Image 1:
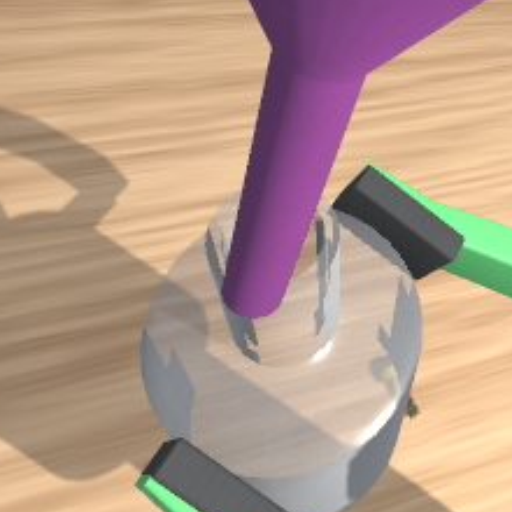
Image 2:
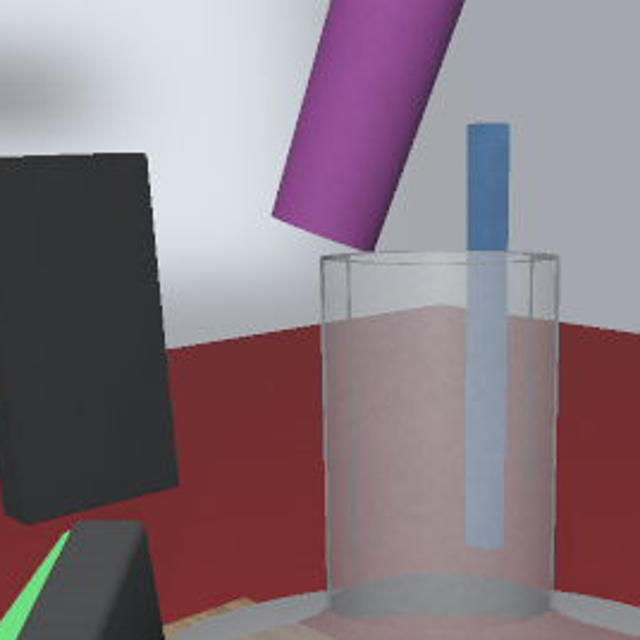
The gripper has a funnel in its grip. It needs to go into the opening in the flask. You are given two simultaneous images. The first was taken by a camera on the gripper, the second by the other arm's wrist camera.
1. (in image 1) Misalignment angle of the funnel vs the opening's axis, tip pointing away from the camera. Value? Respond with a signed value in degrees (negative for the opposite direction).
-11
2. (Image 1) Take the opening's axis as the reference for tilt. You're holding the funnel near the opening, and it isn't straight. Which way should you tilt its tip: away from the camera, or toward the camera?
away
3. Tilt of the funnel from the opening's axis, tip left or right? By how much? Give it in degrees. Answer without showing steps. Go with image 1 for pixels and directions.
left, 17 degrees
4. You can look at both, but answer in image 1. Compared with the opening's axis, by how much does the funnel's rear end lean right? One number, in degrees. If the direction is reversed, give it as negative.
17
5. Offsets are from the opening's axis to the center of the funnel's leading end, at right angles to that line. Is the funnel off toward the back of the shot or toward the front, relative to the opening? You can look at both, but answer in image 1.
Toward the front
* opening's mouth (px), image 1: [273, 235]
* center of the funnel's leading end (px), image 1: [252, 292]
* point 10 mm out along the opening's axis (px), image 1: [269, 204]
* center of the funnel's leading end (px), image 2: [322, 234]
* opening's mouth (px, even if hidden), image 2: [439, 258]
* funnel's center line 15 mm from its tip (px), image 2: [378, 59]
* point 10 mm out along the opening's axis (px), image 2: [439, 141]
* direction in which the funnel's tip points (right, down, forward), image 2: [-0.34, 0.90, 0.28]
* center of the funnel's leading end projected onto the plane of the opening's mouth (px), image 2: [322, 256]
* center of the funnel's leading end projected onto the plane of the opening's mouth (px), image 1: [253, 297]
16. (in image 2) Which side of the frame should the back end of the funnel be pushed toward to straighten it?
Left
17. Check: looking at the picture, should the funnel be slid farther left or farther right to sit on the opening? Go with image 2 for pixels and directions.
Farther right
